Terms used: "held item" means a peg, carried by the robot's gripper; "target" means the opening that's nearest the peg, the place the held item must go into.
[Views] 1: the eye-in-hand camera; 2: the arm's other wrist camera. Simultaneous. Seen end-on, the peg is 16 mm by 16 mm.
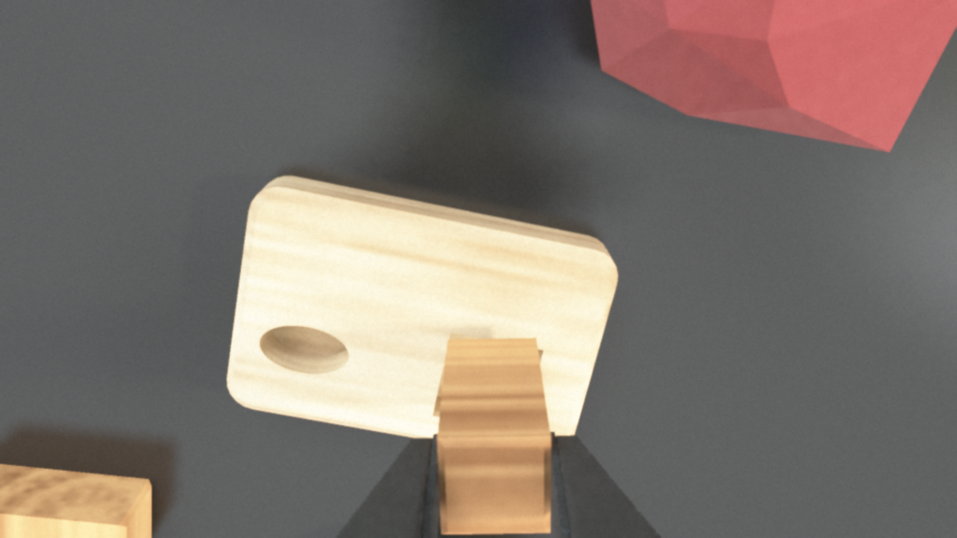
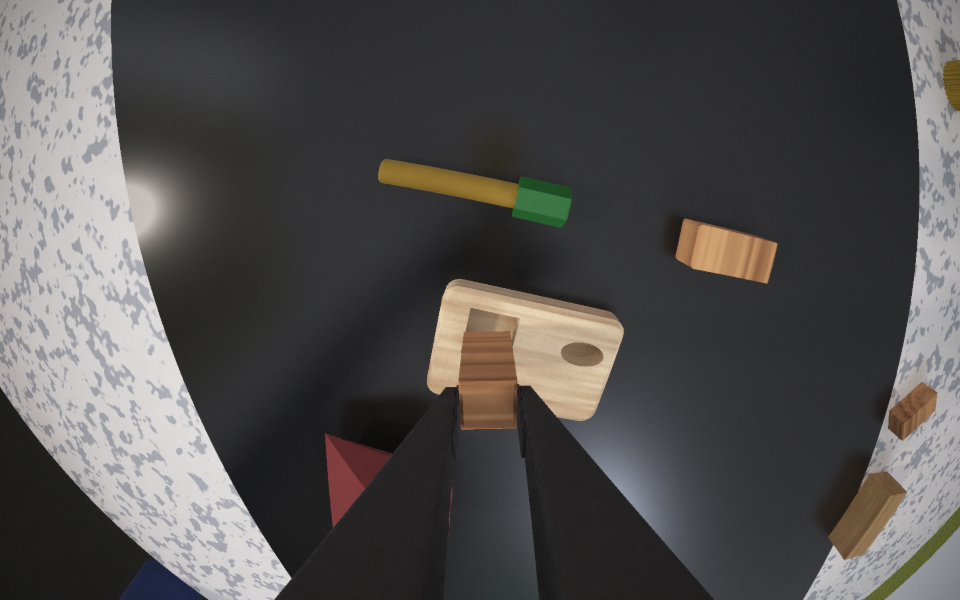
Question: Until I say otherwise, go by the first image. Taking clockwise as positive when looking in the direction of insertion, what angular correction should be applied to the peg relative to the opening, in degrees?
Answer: 13°
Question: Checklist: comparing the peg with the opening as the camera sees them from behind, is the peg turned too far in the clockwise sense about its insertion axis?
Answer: No
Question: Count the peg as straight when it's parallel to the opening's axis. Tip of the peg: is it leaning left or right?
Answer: Right.
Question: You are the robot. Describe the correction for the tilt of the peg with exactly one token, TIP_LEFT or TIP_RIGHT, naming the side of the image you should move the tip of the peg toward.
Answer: TIP_LEFT
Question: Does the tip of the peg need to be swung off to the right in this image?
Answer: No.
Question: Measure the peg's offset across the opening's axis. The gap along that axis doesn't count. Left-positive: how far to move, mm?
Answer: 1.1 mm
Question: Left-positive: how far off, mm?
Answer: -1.1 mm
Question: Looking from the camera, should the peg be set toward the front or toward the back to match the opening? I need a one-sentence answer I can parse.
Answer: It should be set toward the back.
